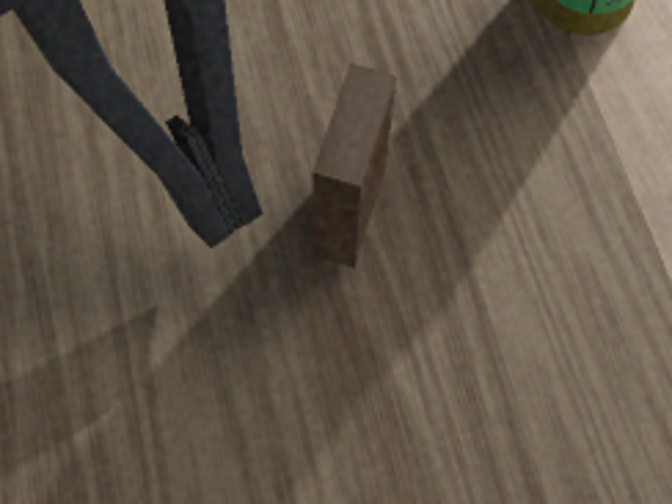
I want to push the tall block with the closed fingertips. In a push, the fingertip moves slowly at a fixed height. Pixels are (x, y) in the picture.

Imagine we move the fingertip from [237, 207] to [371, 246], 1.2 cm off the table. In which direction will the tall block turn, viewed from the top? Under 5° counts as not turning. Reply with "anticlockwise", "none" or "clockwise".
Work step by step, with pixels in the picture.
In the picture, it goes mostly right.
The center of mass is at [352, 169]. Projected to the push's height, it's at [350, 196].
The push's line passes below the center of mass.
Pushing right, below the center of mass, turns it counterclockwise.
Answer: anticlockwise
